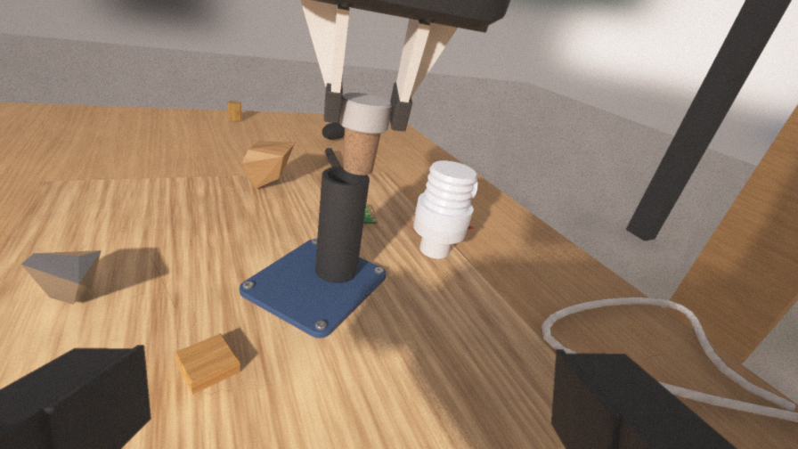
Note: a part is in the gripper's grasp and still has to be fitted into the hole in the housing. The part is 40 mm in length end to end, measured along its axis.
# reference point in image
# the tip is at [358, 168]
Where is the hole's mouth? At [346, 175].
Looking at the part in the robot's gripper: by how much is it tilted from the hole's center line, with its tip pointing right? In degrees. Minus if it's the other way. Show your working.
Tip at [358, 168]
30 mm back along its center line: [364, 118]
If it were straight, that would be at [364, 118]
The difference has a component of 0.4 px right
At about 1.84 px/mm, that's 0.4 / 1.84 = 0.2 mm
Its tail end leans asin(0.2 / 30) = 0° that way
Answer: 0
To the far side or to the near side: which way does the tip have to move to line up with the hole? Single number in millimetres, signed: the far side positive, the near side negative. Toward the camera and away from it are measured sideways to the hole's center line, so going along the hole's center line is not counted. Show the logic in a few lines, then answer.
Tip at [358, 168], hole at [346, 175]
Gap along the axis ≈ 0.6 mm
Pushed straight in, it lands at [357, 169]
Its miss has a component of 7.3 px to the far side
Scale that way ≈ 0.69 px/mm
Offset = 7.3 / 0.69 = 10.6 mm
Answer: -10.6
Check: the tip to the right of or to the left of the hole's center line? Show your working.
Tip at [358, 168], hole at [346, 175]
Gap along the axis ≈ 0.6 mm
Pushed straight in, it lands at [357, 169]
Its miss has a component of 11.1 px right
Scale that way ≈ 1.76 px/mm
Offset = 11.1 / 1.76 = 6.3 mm
Answer: Right
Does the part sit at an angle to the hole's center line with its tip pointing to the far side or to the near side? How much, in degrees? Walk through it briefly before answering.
If it were straight, the part would be seen about 67° from end-on
It's seen about 68° from end-on
Its tail end leans 68 - 67 = 1° to the far side, so its tip points to the near side
Answer: 1 degree to the near side
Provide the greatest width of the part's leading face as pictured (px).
30
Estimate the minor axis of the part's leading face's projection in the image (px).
11
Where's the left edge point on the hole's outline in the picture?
[327, 173]
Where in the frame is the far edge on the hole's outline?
[347, 168]
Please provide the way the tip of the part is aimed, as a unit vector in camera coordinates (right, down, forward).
[-0.17, 0.86, 0.49]
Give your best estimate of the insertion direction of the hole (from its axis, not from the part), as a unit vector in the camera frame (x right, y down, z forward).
[-0.16, 0.85, 0.49]
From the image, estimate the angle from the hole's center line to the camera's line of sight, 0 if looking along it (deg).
66
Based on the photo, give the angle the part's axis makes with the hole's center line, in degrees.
1
